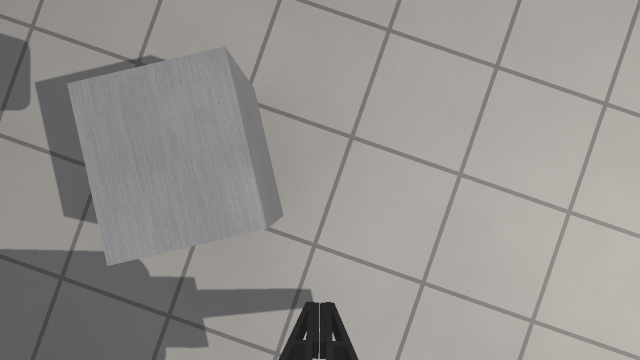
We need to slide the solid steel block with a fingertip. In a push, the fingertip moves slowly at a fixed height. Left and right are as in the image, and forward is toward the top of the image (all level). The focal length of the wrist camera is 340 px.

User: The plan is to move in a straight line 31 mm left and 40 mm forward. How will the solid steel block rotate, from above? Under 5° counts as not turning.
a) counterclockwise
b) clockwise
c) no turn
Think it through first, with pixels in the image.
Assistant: The push goes from (319, 310) to (237, 202).
In the image, it goes mostly up.
The center of mass is at (194, 161). Projected to the push's height, it's at (206, 163).
The push's line passes through the center of mass.
Pushing up, through the center of mass, slides it with almost no turn.
Answer: c

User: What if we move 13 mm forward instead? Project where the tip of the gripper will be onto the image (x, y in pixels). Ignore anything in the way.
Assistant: (319, 274)

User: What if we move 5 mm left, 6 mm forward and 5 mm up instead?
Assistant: (306, 297)
